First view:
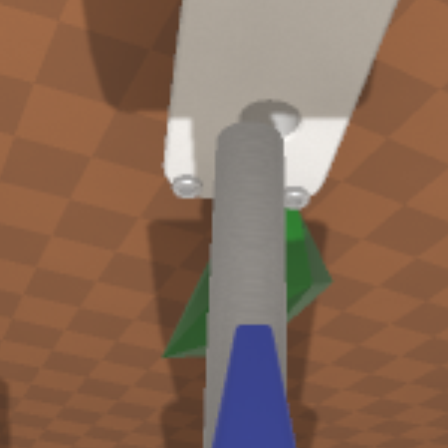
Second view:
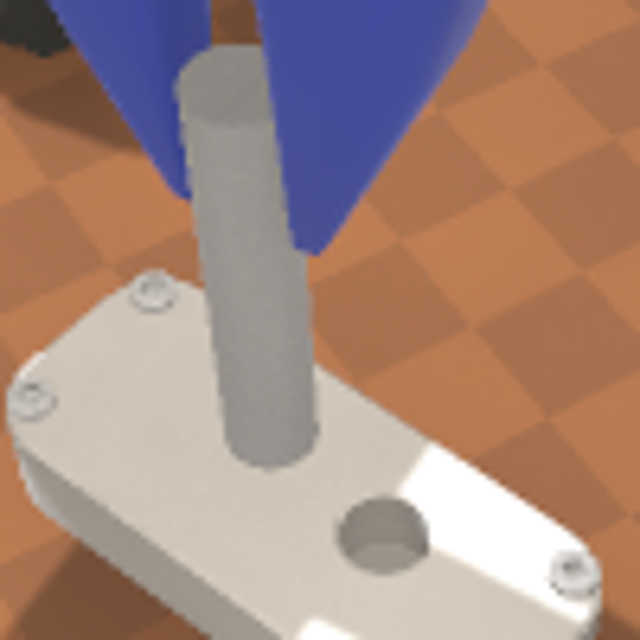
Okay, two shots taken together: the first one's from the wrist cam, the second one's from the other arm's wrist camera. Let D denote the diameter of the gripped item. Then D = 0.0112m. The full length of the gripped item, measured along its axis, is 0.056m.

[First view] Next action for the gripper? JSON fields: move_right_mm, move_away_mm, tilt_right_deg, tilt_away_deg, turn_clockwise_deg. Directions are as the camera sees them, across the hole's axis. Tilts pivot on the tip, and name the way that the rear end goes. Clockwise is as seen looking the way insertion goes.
{"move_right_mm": 3.4, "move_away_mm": 13.2, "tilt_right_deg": 0, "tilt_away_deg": 0, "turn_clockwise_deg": 0}

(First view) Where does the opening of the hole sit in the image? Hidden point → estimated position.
(269, 122)

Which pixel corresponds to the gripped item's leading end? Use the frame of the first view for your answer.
(250, 143)

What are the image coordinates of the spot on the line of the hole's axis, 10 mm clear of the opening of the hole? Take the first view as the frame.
(269, 163)

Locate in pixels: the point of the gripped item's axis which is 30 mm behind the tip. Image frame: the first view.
(247, 305)

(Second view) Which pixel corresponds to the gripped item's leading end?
(271, 430)

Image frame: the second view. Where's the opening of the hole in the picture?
(384, 531)

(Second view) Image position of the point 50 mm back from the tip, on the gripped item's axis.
(239, 129)

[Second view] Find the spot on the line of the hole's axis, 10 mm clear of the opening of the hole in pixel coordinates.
(383, 485)

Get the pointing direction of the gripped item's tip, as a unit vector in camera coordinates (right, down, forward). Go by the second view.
[0.02, 0.56, 0.83]

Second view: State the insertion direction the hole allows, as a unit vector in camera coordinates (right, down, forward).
[0.02, 0.56, 0.83]

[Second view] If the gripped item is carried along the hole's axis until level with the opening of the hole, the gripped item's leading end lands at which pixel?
(279, 507)

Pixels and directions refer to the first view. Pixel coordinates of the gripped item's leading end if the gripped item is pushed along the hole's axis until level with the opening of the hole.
(251, 73)

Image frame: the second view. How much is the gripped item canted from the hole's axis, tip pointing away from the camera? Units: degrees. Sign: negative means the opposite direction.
0

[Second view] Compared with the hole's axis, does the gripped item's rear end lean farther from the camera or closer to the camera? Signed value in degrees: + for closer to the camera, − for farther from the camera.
0
